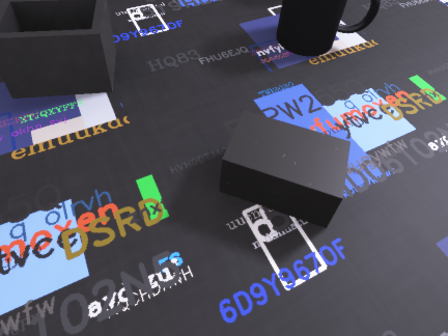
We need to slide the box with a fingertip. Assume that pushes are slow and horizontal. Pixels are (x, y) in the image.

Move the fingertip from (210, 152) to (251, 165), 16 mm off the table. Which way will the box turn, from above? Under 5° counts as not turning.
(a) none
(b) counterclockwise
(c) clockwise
a

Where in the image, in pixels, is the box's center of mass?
(283, 167)
